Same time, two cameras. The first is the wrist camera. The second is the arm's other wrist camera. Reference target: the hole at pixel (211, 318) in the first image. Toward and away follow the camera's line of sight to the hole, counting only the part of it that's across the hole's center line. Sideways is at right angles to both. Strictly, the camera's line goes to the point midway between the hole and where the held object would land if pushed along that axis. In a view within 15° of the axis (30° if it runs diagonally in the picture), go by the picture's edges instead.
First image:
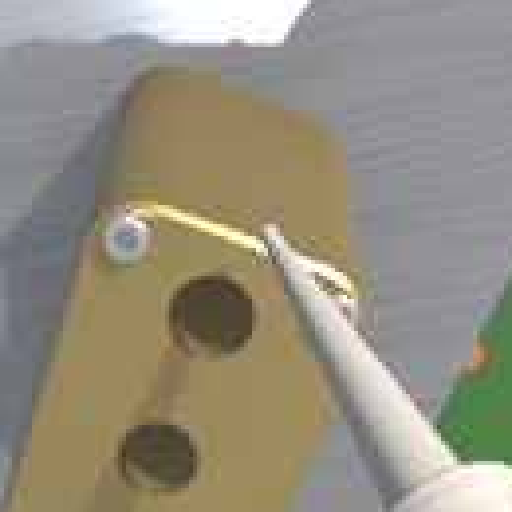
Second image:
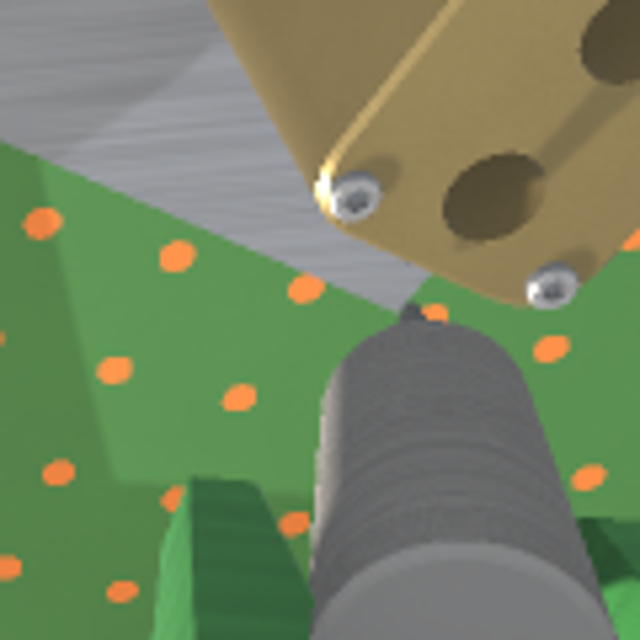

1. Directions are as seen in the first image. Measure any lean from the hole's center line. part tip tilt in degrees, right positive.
-23
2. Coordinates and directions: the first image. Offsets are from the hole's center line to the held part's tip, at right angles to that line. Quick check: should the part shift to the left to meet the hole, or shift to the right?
It should shift to the left.
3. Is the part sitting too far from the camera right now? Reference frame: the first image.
No
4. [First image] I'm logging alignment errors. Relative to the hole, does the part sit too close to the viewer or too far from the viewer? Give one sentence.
It sits too close to the viewer.
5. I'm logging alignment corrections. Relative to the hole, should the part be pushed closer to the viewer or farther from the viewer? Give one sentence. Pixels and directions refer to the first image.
It should be pushed farther from the viewer.
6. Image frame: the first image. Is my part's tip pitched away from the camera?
No.
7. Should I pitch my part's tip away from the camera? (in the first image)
Yes.
